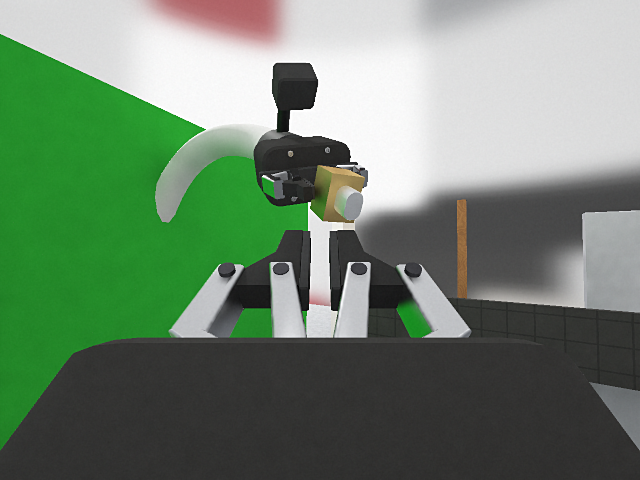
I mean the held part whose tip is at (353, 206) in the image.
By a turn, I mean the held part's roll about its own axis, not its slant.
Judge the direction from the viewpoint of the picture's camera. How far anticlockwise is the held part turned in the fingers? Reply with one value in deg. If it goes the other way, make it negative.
-13
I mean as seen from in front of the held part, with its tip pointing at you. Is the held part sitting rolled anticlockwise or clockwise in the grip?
clockwise
